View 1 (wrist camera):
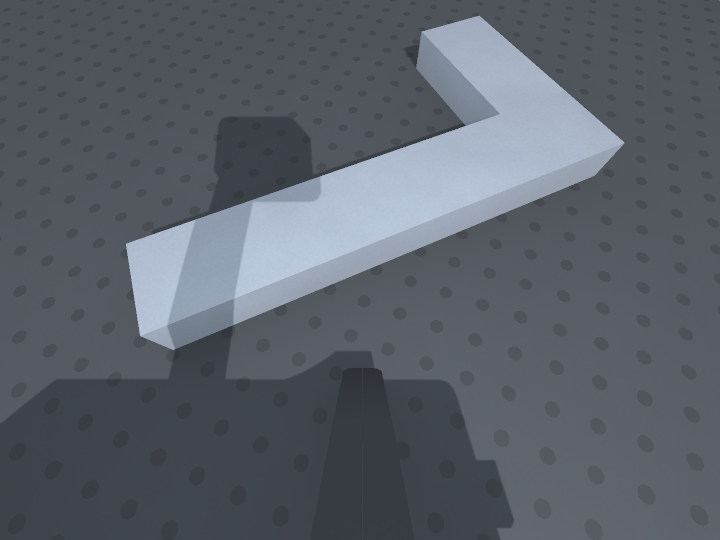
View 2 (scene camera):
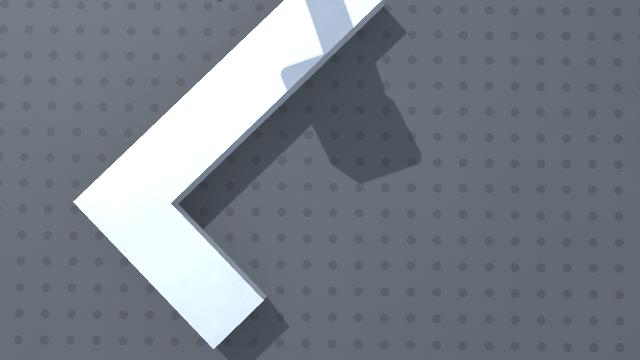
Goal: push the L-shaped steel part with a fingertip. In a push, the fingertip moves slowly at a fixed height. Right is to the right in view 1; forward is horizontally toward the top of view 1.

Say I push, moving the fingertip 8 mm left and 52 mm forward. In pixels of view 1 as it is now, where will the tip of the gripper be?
(338, 216)

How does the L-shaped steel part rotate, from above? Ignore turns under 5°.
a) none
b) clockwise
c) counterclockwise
b

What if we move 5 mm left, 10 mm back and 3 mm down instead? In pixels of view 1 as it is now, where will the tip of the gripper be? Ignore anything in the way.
(342, 414)

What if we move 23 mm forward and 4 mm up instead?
(362, 290)
